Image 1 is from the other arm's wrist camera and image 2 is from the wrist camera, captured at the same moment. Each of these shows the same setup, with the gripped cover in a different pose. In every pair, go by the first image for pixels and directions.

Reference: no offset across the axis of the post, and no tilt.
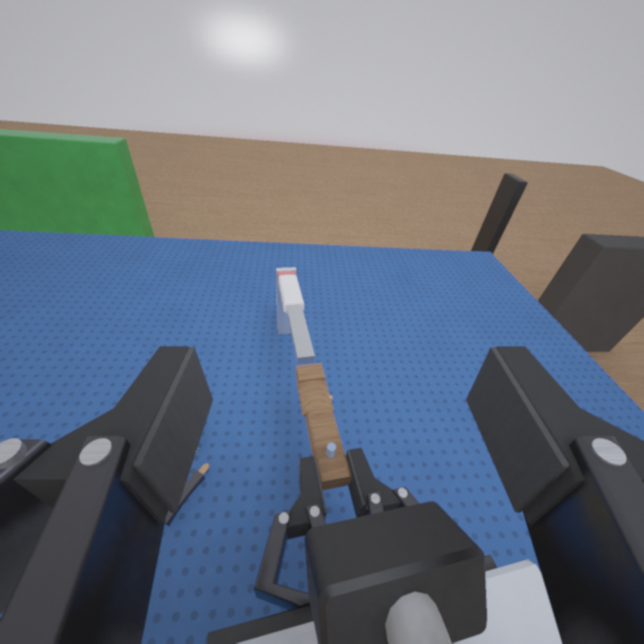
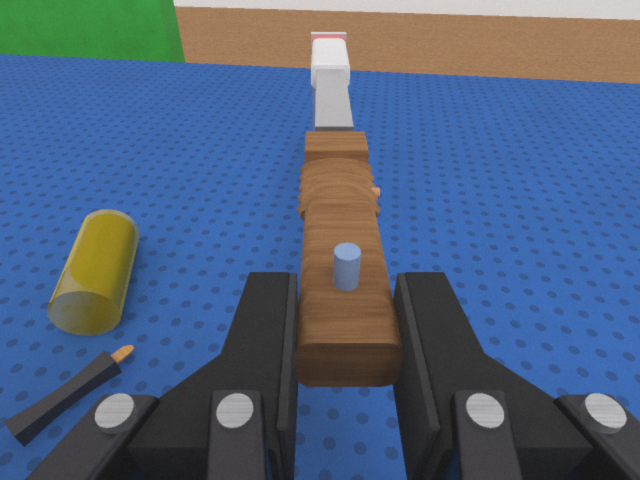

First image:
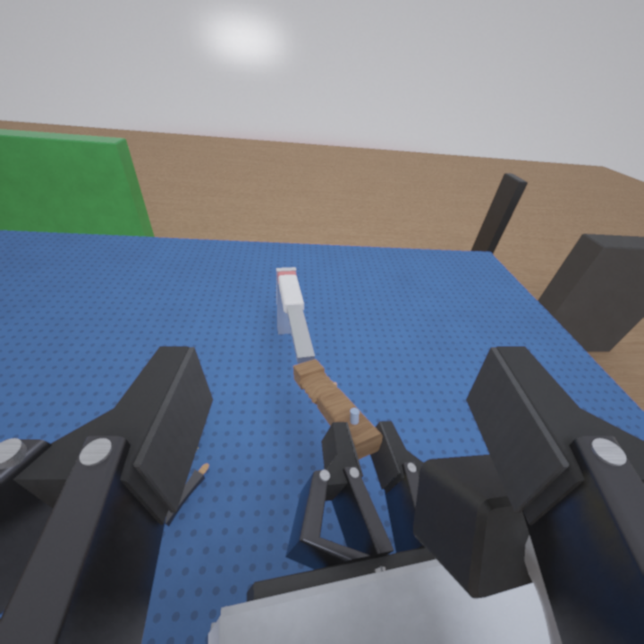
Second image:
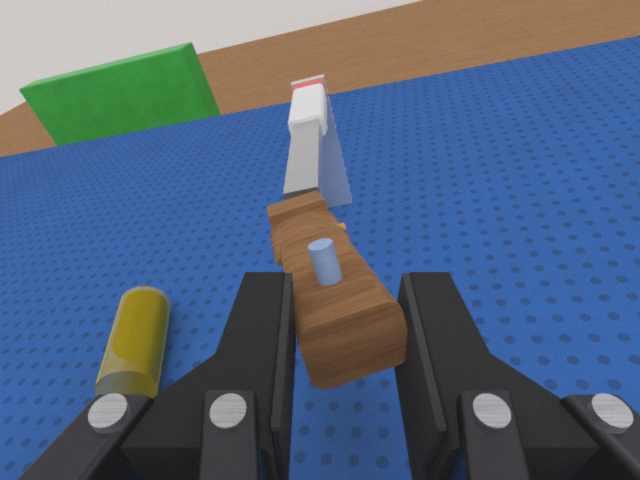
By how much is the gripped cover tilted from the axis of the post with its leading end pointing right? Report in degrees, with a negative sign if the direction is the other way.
-17
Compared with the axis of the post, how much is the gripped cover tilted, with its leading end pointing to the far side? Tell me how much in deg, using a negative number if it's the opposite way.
+13
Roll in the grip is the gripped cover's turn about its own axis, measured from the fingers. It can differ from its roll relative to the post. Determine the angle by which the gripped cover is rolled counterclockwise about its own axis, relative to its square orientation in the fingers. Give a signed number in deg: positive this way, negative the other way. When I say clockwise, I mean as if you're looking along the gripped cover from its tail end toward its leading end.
+16

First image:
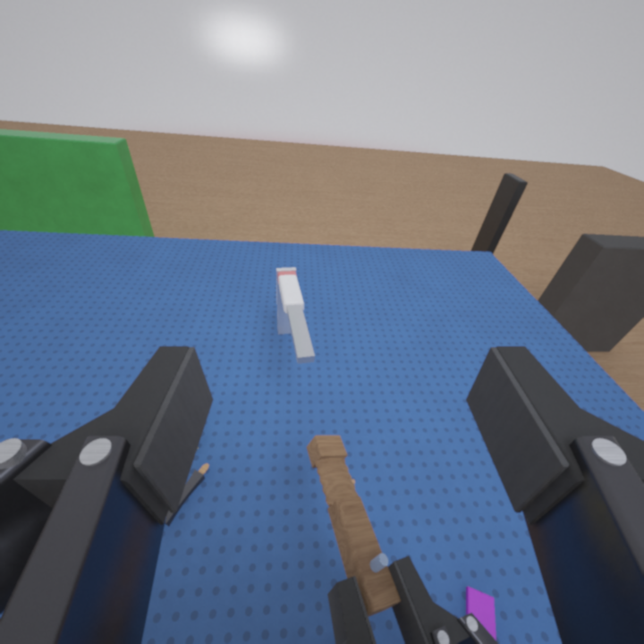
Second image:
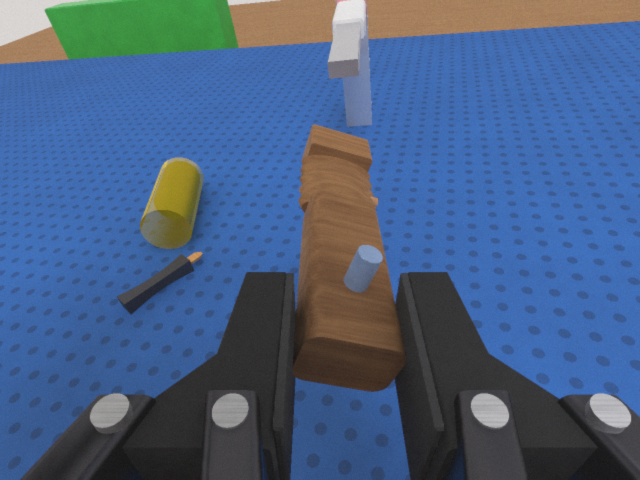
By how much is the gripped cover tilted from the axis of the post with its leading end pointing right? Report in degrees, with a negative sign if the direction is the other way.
-5
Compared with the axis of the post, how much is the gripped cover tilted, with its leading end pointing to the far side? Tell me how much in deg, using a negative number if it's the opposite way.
0
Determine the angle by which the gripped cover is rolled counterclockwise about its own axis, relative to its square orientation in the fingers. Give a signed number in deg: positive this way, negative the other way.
-17
